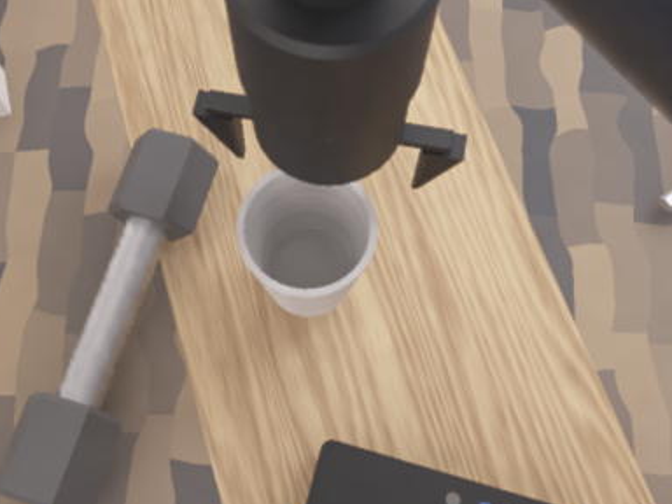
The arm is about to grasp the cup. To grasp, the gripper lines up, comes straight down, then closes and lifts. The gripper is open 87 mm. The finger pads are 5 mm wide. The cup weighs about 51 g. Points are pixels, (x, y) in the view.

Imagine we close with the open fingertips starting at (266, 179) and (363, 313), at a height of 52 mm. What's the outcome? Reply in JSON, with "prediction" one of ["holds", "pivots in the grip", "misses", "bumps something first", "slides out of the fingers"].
{"prediction": "holds"}
